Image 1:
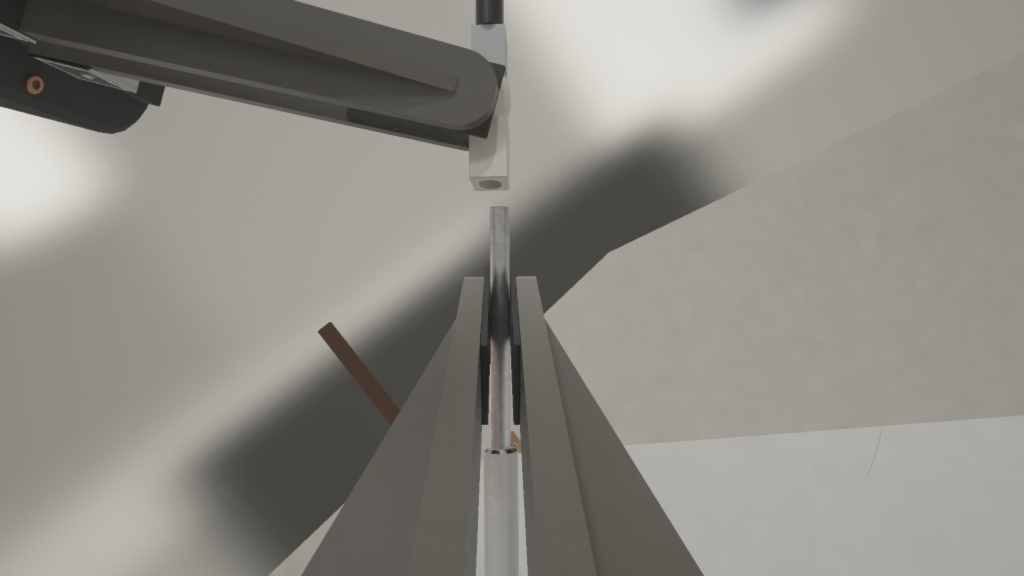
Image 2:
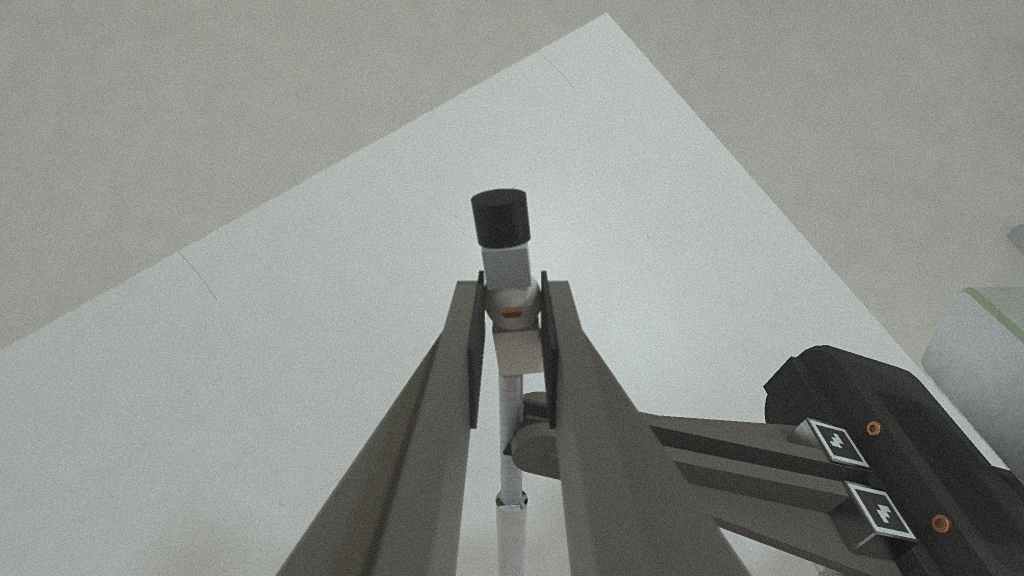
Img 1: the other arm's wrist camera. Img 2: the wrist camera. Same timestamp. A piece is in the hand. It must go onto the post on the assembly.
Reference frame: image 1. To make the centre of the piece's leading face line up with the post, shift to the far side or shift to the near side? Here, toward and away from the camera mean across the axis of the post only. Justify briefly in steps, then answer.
Image 1: leading end at [490, 184], post at [499, 208]
Image 2: leading end at [521, 362], post at [511, 371]
Let g be the gap along the axis, d the offset away from image 1's camera, and s the offset to the right in image 1
s ≈ -2.0 mm
In image 1 it looks 5.1 mm out along the axis: 0.99 g - 0.14 d = 5.1
In image 2 it looks 2.4 mm across the axis (right is positive): -1.0 d - 0.07 s = 2.4
Solving: g = 4.8 mm, d = -2.3 mm
=> Far side
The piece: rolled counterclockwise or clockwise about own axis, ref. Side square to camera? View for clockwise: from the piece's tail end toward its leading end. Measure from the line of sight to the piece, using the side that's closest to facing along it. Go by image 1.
Clockwise
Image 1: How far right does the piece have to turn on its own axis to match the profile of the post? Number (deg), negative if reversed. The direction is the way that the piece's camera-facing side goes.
4
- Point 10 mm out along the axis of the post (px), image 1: [499, 163]
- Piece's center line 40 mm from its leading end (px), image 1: [489, 11]
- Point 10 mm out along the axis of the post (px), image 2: [510, 340]
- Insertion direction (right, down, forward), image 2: [0.01, 0.80, 0.61]
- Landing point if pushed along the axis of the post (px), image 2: [521, 377]
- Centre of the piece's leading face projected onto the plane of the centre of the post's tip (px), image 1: [490, 206]
